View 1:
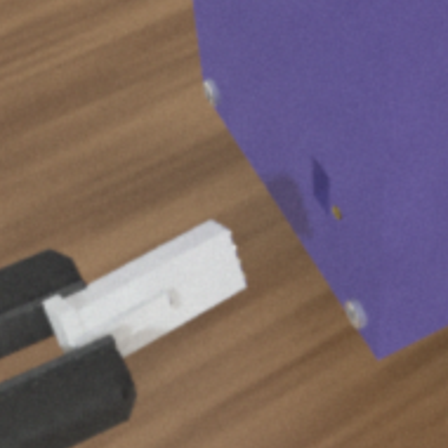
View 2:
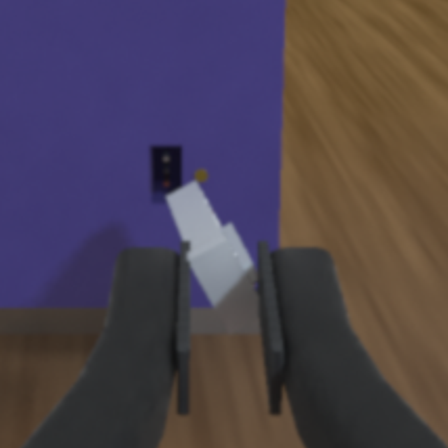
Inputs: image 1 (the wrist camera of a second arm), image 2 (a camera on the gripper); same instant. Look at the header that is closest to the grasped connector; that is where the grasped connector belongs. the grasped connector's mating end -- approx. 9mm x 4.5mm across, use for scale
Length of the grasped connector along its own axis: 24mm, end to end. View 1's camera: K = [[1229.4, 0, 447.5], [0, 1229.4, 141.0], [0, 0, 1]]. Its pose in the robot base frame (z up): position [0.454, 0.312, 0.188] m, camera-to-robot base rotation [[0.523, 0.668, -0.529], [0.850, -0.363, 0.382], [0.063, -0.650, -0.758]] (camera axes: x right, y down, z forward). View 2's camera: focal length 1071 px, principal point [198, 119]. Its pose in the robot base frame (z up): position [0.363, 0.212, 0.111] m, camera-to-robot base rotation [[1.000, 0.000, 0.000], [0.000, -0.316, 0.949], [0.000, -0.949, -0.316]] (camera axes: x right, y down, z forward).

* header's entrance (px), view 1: [320, 186]
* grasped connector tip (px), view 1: [230, 252]
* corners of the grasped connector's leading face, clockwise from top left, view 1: [212, 218], [229, 228], [248, 285], [231, 275]
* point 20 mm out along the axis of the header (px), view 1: [187, 242]
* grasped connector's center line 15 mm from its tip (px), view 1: [130, 307]
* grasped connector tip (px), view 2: [195, 215]
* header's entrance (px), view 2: [166, 175]
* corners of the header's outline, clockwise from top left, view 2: [149, 145], [182, 145], [182, 204], [150, 204]
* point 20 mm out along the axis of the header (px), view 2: [161, 231]
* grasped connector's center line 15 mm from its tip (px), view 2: [214, 257]
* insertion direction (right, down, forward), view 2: [0.00, -0.32, 0.95]
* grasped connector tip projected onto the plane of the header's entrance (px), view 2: [196, 172]
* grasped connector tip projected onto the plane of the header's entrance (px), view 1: [335, 206]

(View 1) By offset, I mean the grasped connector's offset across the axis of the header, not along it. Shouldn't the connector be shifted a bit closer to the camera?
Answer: No

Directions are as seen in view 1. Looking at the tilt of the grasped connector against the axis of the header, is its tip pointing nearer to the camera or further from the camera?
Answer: further

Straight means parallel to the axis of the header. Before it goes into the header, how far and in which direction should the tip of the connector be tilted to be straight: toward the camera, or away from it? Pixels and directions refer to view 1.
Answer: 8° toward the camera

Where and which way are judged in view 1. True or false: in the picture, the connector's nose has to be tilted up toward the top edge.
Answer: False

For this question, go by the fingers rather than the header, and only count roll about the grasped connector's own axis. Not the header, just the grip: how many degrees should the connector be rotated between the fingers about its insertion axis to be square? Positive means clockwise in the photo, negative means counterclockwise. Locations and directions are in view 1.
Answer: 27°

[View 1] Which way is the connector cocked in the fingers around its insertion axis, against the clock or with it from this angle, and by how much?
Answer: Against the clock, 27°

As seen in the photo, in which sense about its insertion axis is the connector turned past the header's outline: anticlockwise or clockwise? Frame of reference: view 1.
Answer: anticlockwise

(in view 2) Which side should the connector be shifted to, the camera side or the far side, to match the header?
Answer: The far side, 1 mm.
